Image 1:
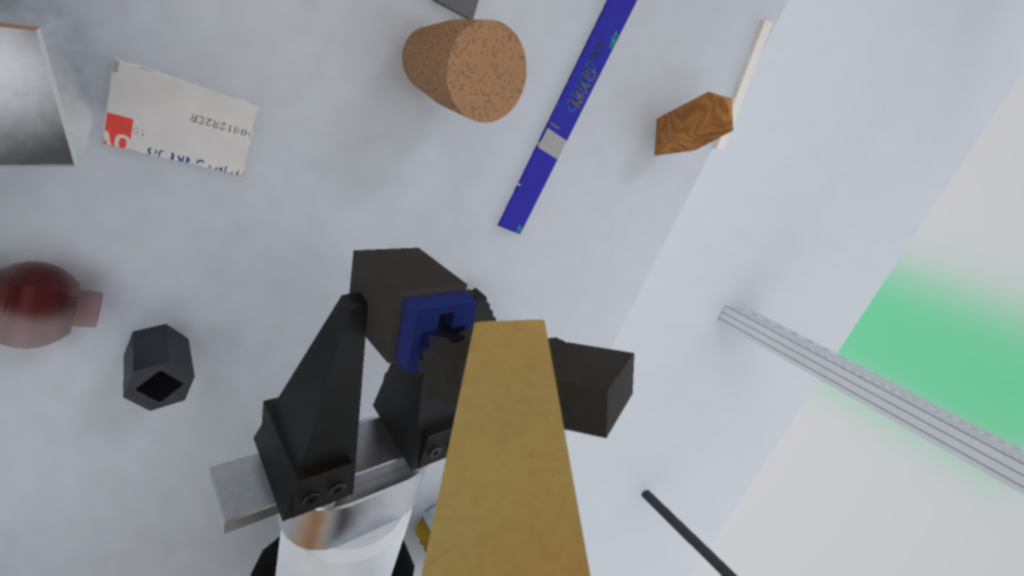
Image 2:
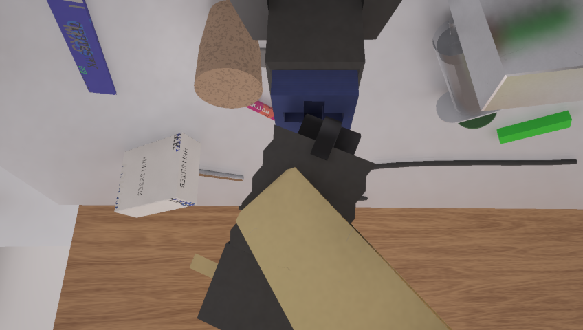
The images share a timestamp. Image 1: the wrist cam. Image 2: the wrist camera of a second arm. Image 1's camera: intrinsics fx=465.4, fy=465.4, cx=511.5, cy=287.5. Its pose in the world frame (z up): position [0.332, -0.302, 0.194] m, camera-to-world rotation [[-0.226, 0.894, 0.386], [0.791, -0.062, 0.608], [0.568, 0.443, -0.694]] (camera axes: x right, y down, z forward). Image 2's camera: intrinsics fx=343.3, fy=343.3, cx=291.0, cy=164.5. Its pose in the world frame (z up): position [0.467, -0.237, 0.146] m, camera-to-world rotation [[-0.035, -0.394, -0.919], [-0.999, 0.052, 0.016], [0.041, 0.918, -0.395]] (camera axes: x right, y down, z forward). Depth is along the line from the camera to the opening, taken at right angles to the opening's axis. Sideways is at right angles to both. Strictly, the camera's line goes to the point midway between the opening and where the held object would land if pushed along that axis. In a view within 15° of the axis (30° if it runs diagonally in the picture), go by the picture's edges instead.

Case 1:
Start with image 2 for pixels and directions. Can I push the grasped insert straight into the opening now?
Not yet. Tilt the grasped insert's back end 22° right and 17° toward the camera, pivoting on its tip. Shift the grasped insert 4.6 mm left and 2.9 mm away from the camera. Then guide it straight in.
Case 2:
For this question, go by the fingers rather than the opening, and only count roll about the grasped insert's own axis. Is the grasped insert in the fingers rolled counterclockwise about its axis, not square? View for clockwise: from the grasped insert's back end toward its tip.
No
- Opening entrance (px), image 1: (443, 336)
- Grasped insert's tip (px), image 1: (434, 357)
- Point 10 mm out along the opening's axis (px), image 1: (463, 356)
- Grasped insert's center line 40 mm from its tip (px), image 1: (582, 384)
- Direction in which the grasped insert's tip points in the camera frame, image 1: [-0.89, -0.08, 0.45]
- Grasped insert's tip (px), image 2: (333, 125)
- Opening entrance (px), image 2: (313, 117)
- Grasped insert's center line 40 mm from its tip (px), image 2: (265, 294)
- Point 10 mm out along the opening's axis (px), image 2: (313, 156)
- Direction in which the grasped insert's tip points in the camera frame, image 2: [0.38, -0.92, 0.06]
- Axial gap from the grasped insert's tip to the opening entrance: 3.8 mm
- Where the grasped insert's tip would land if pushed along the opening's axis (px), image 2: (333, 110)
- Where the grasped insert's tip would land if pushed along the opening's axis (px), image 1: (426, 349)
